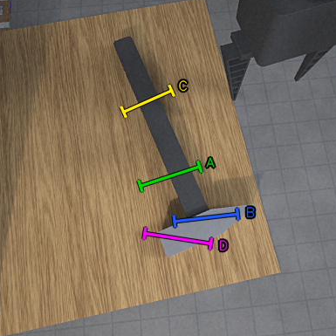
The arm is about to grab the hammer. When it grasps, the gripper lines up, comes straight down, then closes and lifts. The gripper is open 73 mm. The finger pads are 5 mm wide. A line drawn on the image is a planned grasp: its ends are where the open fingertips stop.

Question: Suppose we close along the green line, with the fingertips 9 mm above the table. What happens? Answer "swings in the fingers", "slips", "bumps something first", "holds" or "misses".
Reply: swings in the fingers
